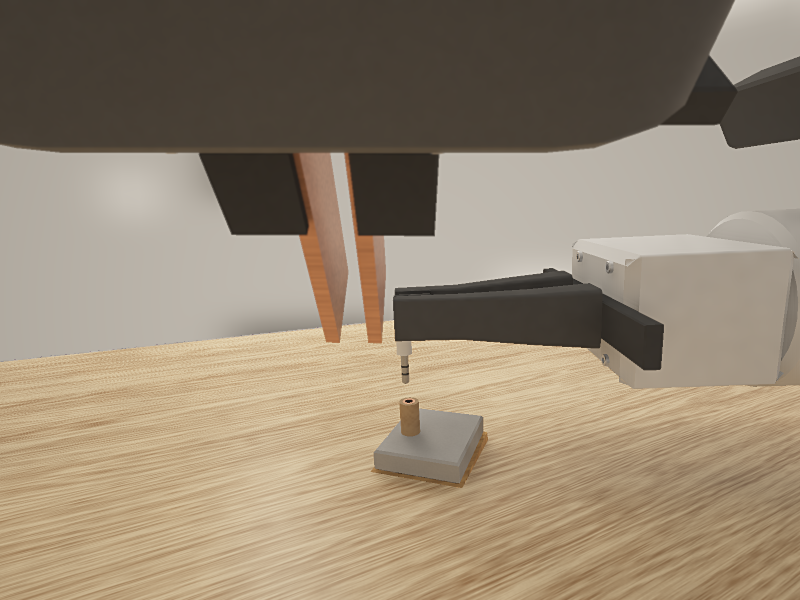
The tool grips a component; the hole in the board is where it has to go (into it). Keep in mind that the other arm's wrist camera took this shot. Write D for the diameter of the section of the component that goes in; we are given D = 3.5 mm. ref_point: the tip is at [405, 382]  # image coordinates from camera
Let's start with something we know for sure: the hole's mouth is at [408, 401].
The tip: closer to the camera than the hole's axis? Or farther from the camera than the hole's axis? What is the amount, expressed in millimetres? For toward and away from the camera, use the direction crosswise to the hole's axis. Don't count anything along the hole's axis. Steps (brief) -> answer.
Tip at [405, 382], hole at [408, 401]
Gap along the axis ≈ 7.7 mm
Pushed straight in, it lands at [406, 398]
Its miss has a component of 2.8 px farther from the camera
Scale that way ≈ 0.91 px/mm
Offset = 2.8 / 0.91 = 3.1 mm
So: 3.1 mm farther
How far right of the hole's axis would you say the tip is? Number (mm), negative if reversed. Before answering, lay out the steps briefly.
Tip at [405, 382], hole at [408, 401]
Gap along the axis ≈ 7.7 mm
Pushed straight in, it lands at [406, 398]
Its miss has a component of 2.1 px left
Scale that way ≈ 2.2 px/mm
Offset = 2.1 / 2.2 = 1.0 mm
So: -1.0
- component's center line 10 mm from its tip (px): [404, 361]
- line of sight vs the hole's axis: 66 deg
